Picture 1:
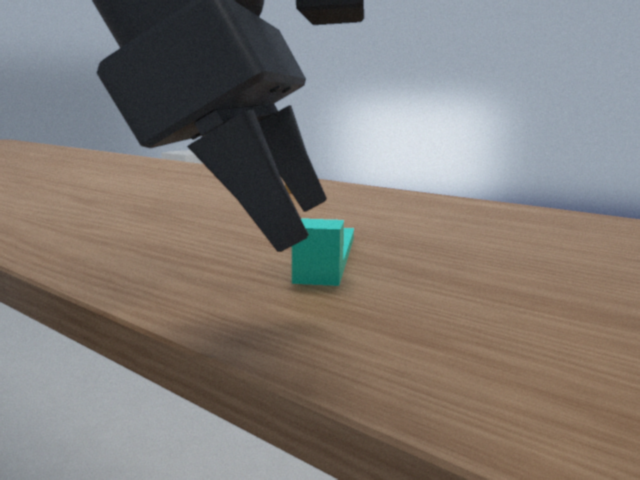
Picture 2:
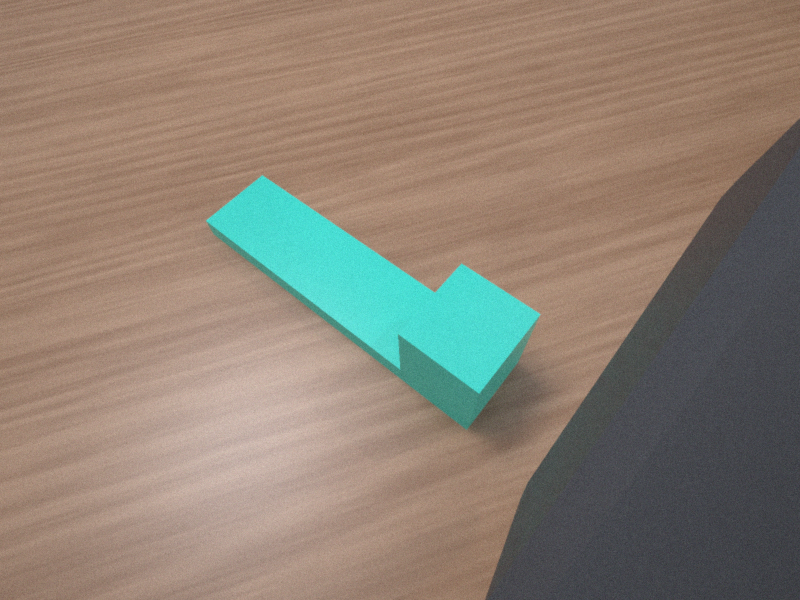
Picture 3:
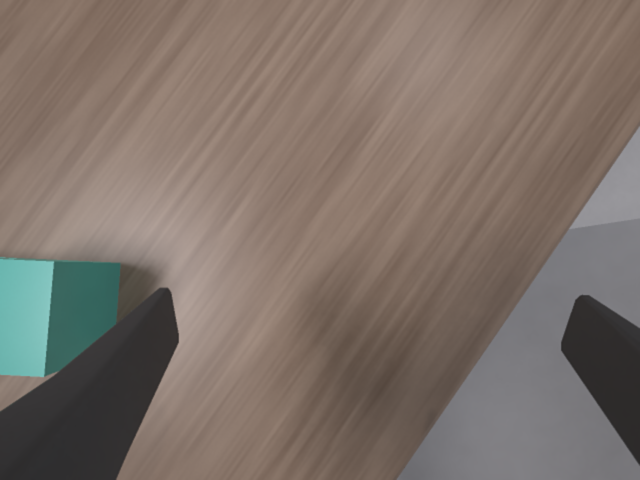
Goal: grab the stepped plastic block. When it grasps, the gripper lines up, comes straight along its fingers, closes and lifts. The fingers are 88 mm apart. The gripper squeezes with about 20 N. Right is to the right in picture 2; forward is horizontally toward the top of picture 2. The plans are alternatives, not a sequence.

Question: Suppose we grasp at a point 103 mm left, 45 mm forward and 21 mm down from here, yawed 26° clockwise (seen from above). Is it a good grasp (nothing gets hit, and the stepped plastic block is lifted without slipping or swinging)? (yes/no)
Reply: no

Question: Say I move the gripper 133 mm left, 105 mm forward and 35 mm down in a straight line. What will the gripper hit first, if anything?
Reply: The stepped plastic block

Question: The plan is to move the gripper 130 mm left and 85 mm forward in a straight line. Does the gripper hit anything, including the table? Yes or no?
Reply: No

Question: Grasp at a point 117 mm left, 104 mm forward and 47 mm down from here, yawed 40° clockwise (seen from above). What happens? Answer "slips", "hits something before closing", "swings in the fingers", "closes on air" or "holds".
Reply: hits something before closing

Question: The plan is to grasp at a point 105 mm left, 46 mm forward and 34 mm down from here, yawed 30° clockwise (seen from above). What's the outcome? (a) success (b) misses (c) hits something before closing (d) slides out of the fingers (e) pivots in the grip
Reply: d

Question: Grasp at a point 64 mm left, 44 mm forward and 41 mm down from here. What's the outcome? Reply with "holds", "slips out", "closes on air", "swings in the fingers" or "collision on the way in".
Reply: holds

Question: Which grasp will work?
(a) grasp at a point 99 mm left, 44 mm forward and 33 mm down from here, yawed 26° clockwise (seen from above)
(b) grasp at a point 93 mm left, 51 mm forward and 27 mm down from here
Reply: (b)

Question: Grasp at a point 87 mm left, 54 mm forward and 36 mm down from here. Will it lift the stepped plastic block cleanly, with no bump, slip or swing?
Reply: Yes.

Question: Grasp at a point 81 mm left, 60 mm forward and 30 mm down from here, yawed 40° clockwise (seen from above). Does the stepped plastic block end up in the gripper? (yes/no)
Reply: yes

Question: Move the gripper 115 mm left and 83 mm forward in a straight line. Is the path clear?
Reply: Yes

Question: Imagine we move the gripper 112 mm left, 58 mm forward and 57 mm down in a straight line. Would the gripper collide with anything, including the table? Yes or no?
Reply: Yes
